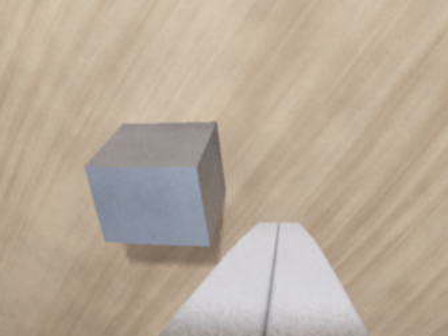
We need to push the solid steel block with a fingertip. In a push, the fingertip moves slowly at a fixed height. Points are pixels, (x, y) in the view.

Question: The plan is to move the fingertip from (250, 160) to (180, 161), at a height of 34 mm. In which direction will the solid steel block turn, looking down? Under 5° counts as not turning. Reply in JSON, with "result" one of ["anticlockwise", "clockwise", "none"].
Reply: {"result": "anticlockwise"}
